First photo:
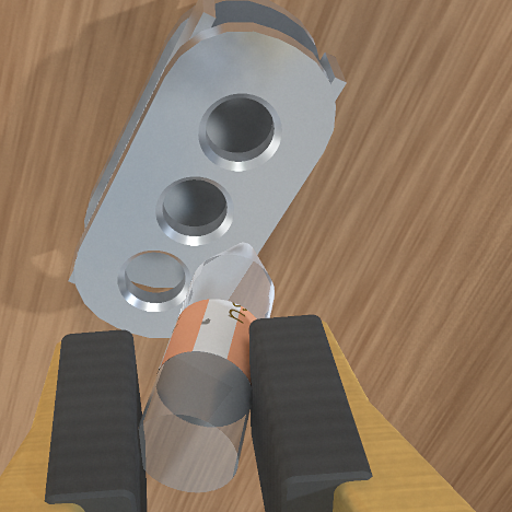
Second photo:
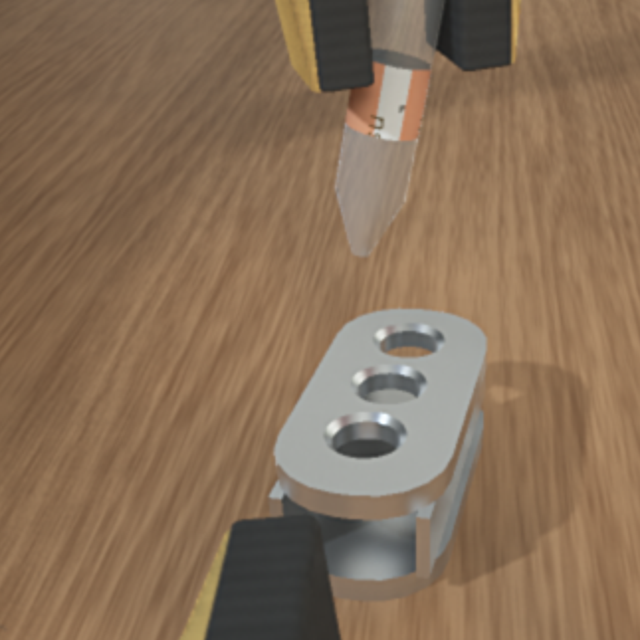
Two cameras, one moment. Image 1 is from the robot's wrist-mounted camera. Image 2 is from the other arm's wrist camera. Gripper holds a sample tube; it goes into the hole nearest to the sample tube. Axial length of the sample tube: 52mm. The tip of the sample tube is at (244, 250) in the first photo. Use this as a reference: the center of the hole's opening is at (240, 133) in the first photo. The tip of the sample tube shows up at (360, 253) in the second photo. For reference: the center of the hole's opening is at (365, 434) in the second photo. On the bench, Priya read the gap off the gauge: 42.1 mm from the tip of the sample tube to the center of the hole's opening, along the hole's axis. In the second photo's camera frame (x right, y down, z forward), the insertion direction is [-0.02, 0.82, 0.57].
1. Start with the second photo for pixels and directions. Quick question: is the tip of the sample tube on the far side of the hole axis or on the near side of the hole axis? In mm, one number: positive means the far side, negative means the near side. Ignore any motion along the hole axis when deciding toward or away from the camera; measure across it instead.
5.0

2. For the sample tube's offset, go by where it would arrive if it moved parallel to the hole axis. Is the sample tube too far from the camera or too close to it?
Too far from the camera, by 5.0 mm.

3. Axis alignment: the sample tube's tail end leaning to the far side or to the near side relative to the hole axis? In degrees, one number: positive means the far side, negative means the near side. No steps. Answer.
2.4

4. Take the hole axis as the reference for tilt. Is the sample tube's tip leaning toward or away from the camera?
It's leaning toward the camera.

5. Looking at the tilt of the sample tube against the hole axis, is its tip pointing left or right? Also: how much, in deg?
11.3 degrees left

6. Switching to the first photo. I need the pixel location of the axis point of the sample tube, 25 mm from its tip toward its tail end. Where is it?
(220, 331)

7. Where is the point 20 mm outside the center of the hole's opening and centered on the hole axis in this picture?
(244, 173)

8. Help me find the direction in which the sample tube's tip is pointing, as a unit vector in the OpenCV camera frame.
[0.23, -0.54, 0.81]

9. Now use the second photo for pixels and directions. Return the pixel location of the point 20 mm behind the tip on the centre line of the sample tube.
(376, 159)

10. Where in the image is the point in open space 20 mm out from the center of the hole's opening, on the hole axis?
(362, 357)

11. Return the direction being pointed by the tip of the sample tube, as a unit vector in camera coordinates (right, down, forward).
[-0.21, 0.84, 0.51]

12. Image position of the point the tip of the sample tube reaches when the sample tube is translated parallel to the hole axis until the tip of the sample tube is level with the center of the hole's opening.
(366, 422)

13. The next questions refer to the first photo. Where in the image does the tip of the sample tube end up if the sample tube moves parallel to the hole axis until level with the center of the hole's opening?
(234, 153)

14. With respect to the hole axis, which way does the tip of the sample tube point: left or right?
Right

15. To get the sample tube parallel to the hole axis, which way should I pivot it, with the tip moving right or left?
Left
